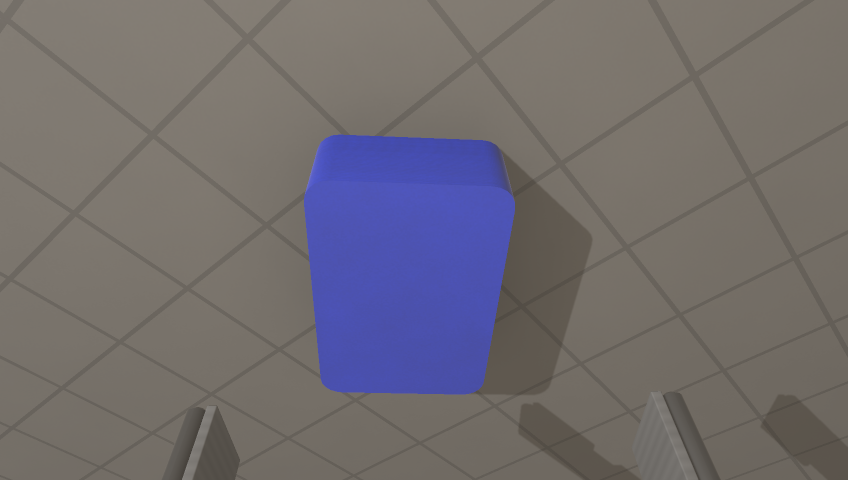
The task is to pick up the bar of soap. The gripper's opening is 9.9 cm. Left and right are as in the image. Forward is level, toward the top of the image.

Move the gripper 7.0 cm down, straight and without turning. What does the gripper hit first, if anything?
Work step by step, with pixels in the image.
Path of the gripper's tip: [434, 426] to [428, 245]
Height above the table: 7.9 cm to 0.8 cm
Nothing is in the way.
Answer: Nothing
